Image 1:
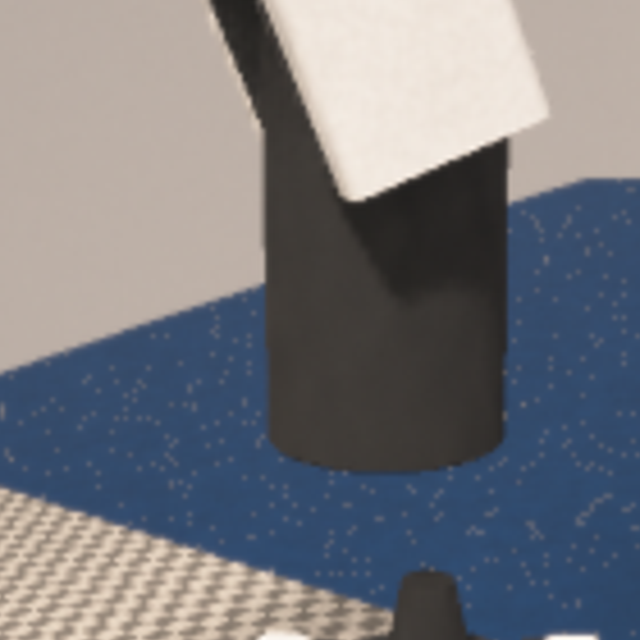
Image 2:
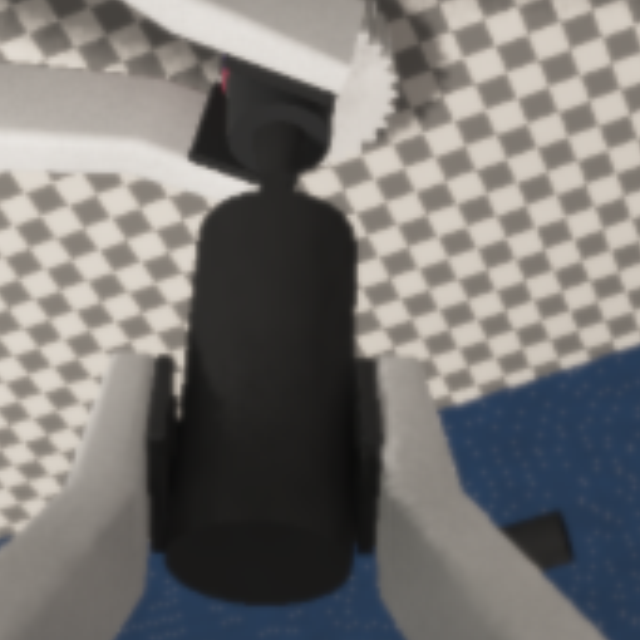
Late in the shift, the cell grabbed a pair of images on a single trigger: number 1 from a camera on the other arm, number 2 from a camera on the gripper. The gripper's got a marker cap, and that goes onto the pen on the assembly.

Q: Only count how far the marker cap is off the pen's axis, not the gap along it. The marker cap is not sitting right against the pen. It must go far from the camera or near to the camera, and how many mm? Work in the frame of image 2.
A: Far from the camera, by 3.3 mm.

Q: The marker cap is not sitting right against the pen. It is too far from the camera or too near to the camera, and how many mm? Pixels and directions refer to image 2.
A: Too near to the camera, by 3.3 mm.

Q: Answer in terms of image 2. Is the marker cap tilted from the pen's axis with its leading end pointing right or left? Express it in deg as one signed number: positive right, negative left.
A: 1
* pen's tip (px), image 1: [428, 579]
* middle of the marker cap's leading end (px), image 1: [386, 437]
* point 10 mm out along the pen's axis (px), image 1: [428, 459]
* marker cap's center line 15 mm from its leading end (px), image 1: [385, 244]
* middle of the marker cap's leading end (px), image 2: [277, 240]
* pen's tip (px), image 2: [278, 182]
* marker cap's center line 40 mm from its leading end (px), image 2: [258, 554]
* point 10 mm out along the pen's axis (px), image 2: [277, 245]
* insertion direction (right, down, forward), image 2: [0.05, -0.72, 0.69]
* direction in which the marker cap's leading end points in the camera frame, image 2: [0.07, -0.72, 0.69]
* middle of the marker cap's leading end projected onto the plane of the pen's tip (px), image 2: [279, 163]
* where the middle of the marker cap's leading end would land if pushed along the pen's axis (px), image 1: [387, 583]

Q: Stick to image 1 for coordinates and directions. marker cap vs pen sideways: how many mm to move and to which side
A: 3.2 mm, right

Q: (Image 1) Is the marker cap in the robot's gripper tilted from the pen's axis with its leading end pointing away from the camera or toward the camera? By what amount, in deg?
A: away, 1°

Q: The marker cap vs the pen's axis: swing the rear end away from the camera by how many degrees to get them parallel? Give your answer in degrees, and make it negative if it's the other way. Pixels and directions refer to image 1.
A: 1
